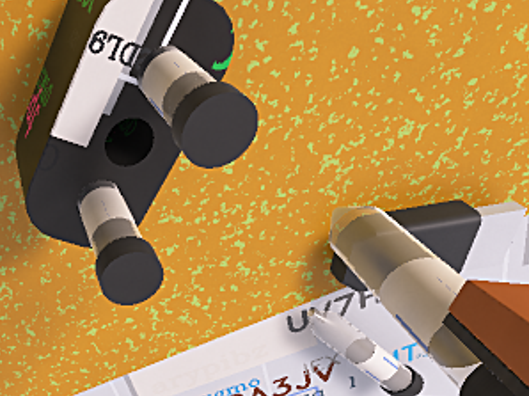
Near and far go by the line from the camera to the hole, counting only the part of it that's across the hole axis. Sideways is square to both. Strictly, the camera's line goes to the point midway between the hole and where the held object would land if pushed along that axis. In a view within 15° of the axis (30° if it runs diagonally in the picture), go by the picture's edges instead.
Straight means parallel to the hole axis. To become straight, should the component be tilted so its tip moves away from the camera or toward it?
It should be tilted so its tip moves toward the camera.
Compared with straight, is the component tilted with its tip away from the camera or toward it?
It's tilted with its tip away from the camera.
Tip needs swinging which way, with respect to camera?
Toward the camera.
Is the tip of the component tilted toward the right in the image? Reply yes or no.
yes
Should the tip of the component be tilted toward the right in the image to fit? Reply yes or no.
no
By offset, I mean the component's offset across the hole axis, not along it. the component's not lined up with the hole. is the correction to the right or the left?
to the left
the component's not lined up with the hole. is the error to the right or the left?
to the right
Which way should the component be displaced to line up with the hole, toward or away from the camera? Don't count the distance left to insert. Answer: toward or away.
toward
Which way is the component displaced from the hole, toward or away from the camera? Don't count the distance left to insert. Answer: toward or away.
away
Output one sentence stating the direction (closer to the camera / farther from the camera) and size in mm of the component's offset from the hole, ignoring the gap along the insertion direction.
The component is 38.1 mm farther from the camera.
